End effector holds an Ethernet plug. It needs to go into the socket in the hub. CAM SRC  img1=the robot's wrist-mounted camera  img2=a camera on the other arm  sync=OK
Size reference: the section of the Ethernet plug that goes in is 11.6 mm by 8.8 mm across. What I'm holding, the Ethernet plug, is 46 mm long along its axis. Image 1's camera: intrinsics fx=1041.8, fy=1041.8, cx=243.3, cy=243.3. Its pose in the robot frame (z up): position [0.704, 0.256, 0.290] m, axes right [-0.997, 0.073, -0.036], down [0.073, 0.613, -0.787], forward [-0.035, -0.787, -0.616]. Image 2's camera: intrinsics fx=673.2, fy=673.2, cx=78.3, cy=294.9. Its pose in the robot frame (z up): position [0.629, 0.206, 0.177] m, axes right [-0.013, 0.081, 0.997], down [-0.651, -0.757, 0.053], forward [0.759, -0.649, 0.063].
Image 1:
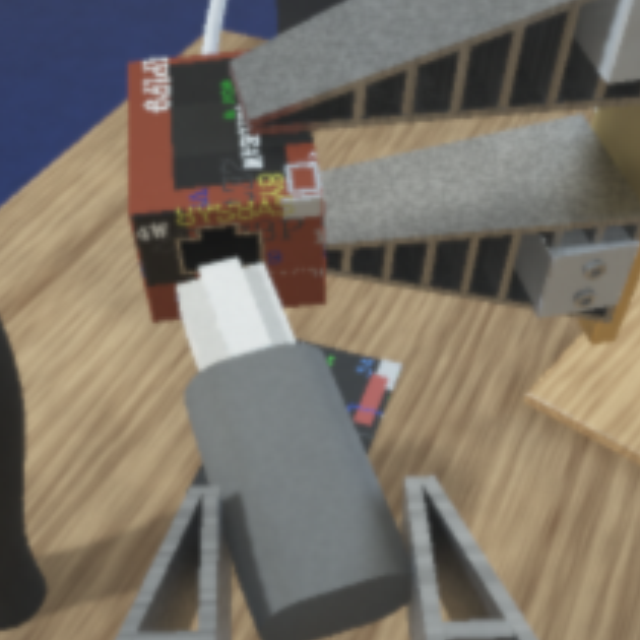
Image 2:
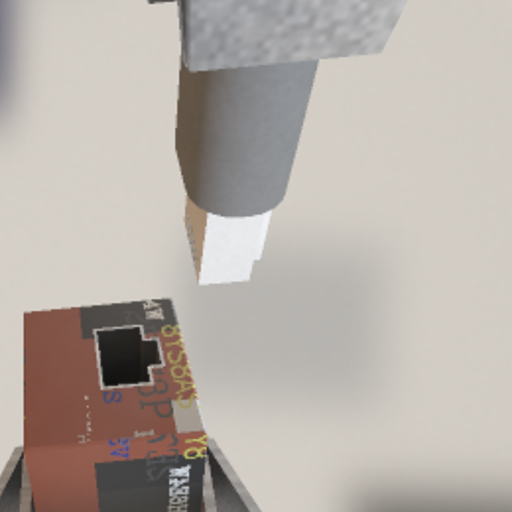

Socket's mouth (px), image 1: (221, 252)
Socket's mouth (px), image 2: (122, 355)
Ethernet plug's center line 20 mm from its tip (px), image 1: (266, 411)
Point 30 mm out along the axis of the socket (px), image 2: (114, 188)

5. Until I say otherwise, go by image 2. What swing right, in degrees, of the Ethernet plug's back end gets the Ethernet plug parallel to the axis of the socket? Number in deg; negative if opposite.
-2

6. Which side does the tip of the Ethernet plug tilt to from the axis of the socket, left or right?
Left

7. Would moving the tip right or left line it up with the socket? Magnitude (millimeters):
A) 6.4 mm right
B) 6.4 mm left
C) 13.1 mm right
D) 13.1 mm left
D

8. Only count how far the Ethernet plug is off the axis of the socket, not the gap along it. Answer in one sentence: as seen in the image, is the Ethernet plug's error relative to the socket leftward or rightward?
Its error is rightward.
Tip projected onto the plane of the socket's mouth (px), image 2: (208, 347)
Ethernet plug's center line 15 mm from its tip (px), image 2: (227, 166)
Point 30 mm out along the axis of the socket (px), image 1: (235, 418)
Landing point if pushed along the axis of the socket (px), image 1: (213, 190)
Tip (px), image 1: (221, 289)

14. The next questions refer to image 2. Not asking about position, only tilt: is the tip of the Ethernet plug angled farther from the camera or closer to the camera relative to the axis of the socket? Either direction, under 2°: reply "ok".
Farther

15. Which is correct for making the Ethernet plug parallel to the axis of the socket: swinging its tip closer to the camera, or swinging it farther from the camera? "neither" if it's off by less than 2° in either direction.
Closer

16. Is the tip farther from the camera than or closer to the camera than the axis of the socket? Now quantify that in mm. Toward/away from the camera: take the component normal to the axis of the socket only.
2.1 mm farther

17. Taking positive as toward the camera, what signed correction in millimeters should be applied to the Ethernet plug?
+2.1 mm
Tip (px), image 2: (215, 250)

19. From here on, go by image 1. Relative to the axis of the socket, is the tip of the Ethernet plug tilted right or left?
Left
